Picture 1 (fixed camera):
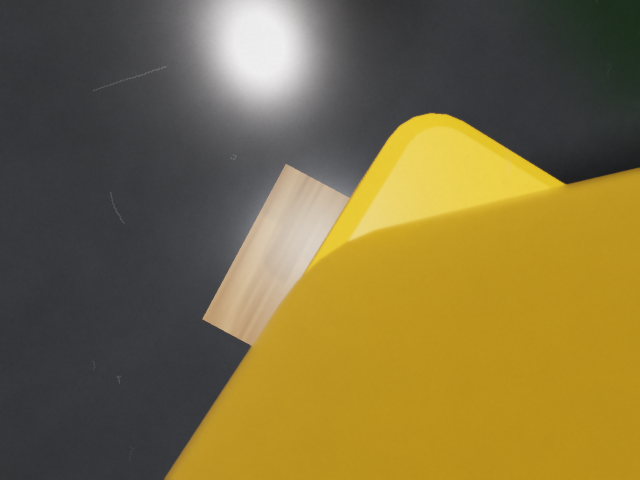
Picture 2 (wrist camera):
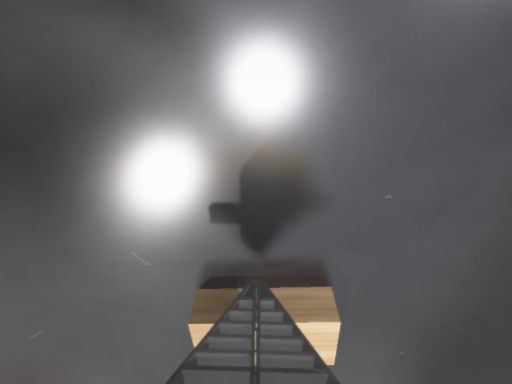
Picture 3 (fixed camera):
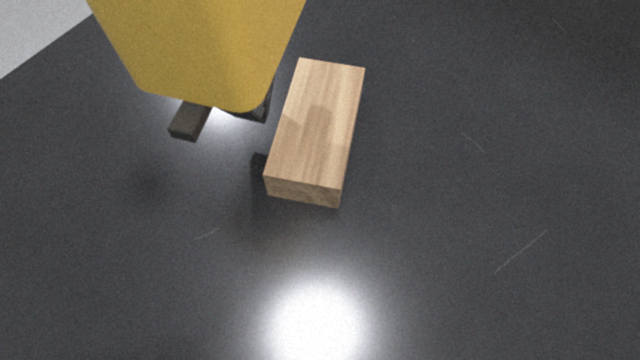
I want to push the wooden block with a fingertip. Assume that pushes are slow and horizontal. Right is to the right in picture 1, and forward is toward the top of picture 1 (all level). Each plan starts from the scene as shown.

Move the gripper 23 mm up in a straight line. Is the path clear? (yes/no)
yes

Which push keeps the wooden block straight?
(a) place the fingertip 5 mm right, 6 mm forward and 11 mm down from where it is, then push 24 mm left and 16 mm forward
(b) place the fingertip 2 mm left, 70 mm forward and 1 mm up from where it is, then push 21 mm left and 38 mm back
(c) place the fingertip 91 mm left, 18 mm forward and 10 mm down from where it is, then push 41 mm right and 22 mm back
(b)

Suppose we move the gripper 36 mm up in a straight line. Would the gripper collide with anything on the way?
No

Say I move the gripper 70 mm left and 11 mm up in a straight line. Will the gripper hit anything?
Yes.

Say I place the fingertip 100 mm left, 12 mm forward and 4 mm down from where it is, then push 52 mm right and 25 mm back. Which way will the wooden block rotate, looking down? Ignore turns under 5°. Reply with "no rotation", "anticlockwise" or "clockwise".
anticlockwise

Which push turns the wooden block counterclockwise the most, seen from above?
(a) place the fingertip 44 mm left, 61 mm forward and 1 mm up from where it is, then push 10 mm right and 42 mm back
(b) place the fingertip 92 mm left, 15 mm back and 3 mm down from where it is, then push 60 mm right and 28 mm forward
(b)

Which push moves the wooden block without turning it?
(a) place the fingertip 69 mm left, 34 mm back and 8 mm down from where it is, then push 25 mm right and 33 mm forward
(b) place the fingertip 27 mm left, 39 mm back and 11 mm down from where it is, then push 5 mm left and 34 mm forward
(a)

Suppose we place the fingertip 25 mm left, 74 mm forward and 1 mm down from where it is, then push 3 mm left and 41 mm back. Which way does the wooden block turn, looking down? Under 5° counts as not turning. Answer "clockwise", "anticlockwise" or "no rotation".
no rotation

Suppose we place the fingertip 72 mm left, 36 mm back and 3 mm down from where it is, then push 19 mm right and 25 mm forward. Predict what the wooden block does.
It slides along with almost no turn.

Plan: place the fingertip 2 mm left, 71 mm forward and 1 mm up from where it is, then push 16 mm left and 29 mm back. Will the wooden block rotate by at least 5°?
No.

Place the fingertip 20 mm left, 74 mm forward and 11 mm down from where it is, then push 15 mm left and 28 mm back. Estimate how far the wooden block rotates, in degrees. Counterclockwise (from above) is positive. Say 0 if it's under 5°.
7

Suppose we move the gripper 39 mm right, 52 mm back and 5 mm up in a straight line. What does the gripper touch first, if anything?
Nothing
